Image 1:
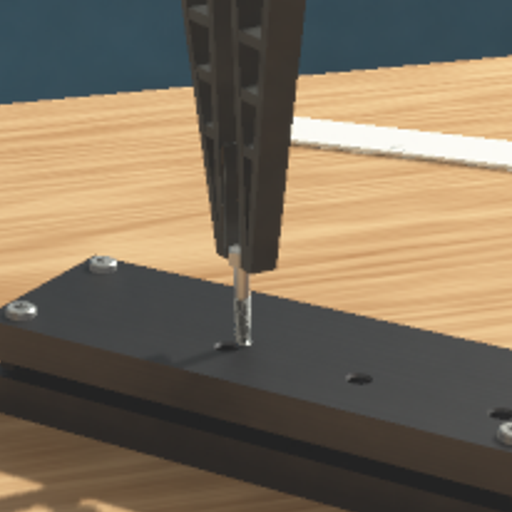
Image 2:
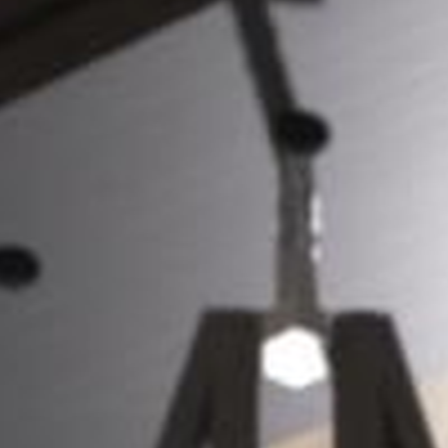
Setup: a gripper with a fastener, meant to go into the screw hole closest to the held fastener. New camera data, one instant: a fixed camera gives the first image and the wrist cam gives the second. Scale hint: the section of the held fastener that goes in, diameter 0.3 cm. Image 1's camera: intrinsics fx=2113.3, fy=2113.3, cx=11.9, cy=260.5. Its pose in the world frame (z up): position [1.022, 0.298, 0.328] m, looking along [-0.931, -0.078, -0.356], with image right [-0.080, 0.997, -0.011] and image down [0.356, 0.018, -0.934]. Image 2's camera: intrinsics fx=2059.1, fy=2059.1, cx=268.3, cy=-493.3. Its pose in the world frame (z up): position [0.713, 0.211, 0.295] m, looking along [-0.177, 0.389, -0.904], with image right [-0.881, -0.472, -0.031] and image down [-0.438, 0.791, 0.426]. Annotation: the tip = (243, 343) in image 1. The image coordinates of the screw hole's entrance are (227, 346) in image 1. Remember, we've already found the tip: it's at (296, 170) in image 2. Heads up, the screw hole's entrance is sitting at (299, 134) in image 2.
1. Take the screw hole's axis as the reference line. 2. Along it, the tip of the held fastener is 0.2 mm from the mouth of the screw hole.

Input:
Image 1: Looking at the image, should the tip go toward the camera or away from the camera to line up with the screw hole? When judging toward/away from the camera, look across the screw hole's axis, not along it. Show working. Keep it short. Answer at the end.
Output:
Image 1: tip at (243, 343), screw hole at (227, 346)
Image 2: tip at (296, 170), screw hole at (299, 134)
Let g be the gap along the axis, d the offset away from image 1's camera, and s the offset to the right in image 1
s ≈ 3.0 mm
In image 1 it looks 0.8 mm out along the axis: 0.92 g + 0.39 d = 0.8
In image 2 it looks -0.1 mm across the axis (right is positive): 0.87 d - 0.49 s = -0.1
Solving: g = 0.2 mm, d = 1.6 mm
Final answer: Toward
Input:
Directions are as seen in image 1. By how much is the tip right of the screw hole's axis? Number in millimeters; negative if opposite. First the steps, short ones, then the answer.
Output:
Tip at (243, 343), screw hole at (227, 346)
Gap along the axis ≈ 0.2 mm
Pushed straight in, it lands at (243, 344)
Its miss has a component of 16.3 px right
Scale that way ≈ 5.47 px/mm
Offset = 16.3 / 5.47 = 3.0 mm
Final answer: 3.0
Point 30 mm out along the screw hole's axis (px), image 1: (231, 192)
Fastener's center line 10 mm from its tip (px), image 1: (242, 292)
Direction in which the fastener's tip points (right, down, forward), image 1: [0.06, 0.93, 0.36]
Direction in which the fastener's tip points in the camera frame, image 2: [0.01, -0.38, 0.92]
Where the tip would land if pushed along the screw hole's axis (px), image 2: (296, 168)
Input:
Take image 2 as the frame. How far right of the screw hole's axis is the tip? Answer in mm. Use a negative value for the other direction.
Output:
-0.1
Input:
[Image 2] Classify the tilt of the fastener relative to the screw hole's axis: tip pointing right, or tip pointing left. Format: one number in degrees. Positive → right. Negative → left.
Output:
-1
